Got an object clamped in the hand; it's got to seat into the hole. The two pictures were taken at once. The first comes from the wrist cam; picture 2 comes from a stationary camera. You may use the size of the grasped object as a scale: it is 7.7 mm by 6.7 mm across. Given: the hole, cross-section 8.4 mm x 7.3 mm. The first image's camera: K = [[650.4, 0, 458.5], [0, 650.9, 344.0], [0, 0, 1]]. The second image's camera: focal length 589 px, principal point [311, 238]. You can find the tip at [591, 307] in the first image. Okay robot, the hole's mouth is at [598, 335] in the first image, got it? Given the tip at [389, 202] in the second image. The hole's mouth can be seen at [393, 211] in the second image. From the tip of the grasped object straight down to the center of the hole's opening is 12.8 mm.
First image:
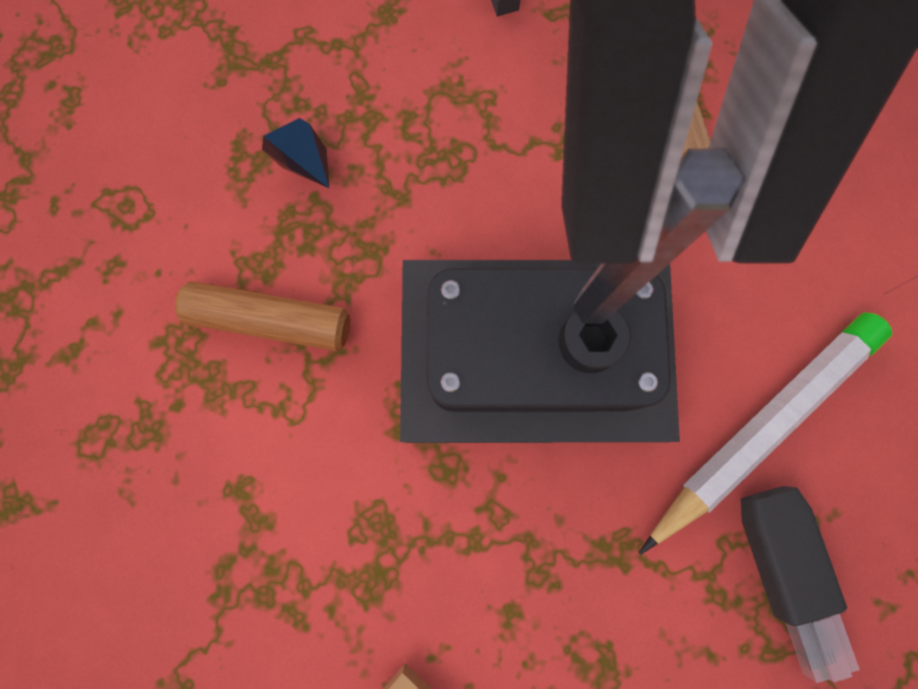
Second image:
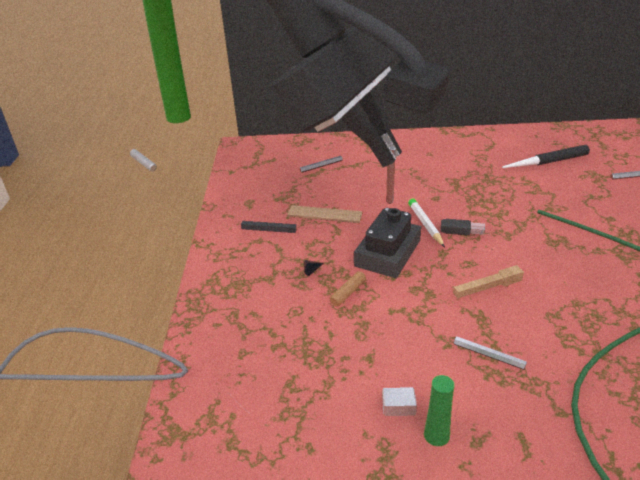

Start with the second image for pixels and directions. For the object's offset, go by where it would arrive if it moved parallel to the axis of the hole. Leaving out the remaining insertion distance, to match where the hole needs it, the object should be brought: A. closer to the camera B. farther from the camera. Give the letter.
B
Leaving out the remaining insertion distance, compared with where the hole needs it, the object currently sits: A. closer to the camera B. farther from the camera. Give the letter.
A
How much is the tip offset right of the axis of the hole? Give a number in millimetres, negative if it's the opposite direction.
-4.4
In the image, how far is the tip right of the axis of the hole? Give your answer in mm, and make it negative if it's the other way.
-4.4
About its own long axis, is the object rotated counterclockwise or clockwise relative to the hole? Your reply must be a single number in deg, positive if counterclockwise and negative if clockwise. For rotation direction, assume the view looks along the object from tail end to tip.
0
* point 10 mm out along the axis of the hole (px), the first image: [608, 326]
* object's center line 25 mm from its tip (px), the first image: [622, 272]
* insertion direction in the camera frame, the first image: [0.00, 0.16, 0.99]
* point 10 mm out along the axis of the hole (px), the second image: [394, 203]
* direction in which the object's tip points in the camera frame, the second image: [0.05, 0.80, 0.59]
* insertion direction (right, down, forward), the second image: [0.05, 0.80, 0.59]
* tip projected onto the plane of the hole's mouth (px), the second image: [389, 212]
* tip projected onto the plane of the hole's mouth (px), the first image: [579, 320]
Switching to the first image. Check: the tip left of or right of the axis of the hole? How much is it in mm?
3.9 mm left
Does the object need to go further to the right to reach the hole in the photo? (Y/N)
Y
